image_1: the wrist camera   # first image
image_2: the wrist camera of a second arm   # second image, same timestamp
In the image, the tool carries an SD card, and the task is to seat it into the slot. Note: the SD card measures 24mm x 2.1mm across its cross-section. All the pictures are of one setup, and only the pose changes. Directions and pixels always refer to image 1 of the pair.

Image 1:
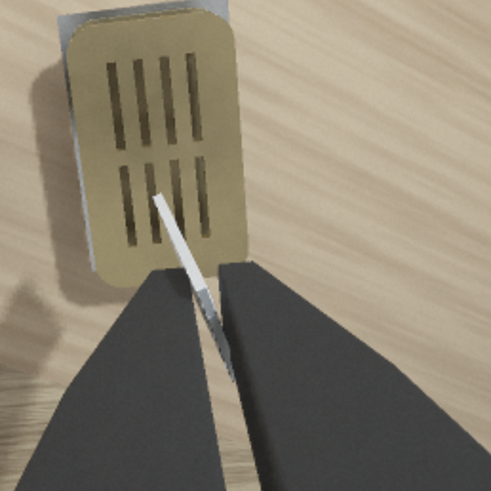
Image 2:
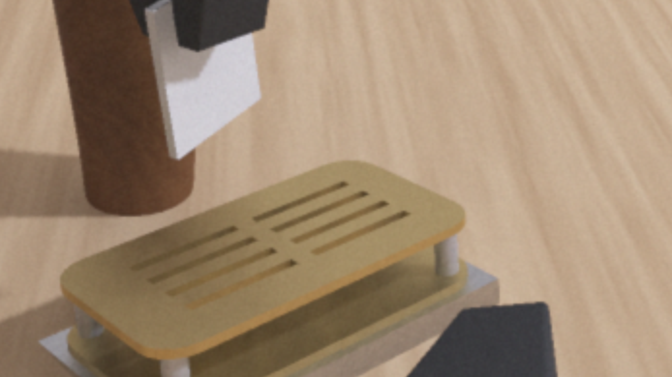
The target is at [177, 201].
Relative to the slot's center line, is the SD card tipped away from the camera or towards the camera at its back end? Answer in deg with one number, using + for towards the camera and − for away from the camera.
-9

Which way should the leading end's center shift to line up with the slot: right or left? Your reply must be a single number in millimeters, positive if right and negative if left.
3.7

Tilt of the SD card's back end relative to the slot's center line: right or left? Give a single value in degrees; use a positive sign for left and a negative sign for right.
-5

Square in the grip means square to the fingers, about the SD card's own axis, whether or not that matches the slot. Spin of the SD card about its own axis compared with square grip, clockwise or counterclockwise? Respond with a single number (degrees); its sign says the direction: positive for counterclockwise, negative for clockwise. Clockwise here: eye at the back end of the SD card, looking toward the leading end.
13

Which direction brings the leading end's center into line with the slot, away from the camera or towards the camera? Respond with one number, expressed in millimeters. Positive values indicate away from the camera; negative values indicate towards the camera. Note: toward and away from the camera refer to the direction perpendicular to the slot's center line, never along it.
5.0
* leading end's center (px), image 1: [173, 235]

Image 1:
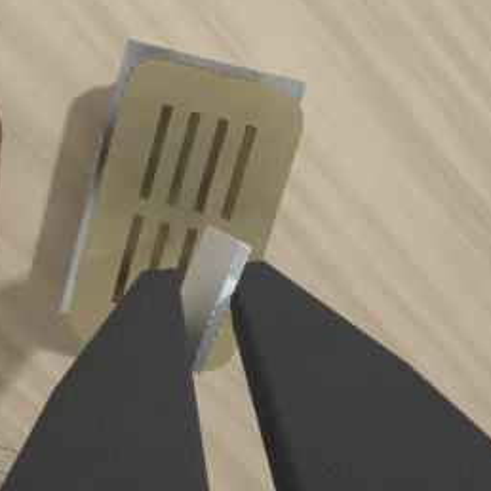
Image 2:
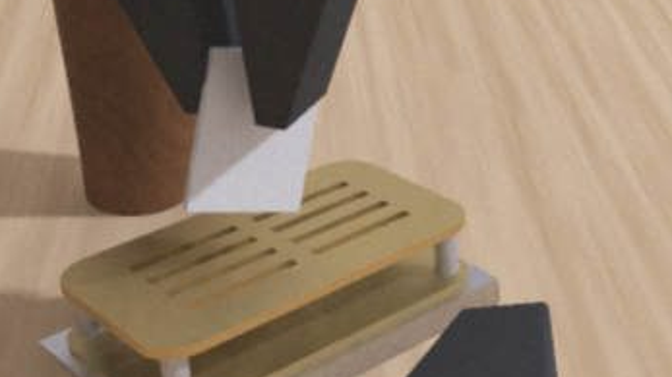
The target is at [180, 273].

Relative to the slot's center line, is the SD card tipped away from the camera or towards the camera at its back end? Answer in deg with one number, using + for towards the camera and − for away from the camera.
15

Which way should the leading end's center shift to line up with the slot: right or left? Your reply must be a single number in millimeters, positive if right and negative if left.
-2.5

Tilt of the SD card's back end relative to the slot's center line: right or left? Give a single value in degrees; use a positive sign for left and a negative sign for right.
-7

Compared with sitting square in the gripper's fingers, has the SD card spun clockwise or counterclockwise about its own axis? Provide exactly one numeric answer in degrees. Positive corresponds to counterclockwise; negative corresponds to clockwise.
-30

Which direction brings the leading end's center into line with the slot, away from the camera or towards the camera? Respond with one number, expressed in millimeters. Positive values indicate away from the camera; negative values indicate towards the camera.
4.6
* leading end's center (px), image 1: [191, 275]
